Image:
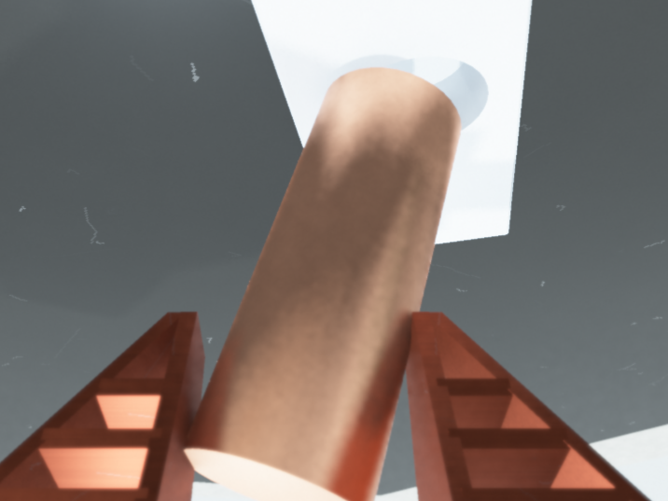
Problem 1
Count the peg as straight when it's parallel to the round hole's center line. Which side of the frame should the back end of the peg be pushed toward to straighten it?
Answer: Right
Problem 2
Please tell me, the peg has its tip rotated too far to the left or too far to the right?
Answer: Too far to the right.
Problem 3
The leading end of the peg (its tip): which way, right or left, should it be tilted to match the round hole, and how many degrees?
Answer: Left, 19.5°
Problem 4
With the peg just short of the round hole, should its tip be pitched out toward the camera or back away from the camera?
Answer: Out toward the camera
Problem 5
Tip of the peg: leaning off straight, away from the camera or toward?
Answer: Away
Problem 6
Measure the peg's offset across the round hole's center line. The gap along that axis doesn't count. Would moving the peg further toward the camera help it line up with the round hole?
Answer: No
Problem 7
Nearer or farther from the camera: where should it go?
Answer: farther
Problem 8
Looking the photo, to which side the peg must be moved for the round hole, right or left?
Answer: Right
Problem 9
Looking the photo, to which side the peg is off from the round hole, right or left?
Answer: Left
